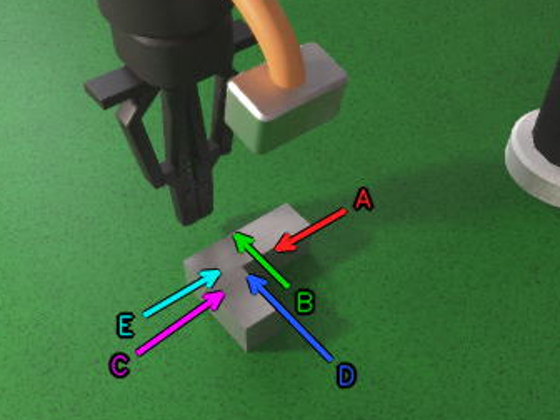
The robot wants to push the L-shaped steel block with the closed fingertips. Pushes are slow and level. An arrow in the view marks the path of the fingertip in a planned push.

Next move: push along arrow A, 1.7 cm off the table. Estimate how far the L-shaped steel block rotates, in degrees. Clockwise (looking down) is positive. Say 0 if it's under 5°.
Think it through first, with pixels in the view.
The push goes from (343, 211) to (278, 248).
In the view, it goes mostly left.
The center of mass is at (247, 272). Projected to the push's height, it's at (247, 266).
The push's line passes through the center of mass.
Pushing left, through the center of mass, slides it with almost no turn.
Answer: 0
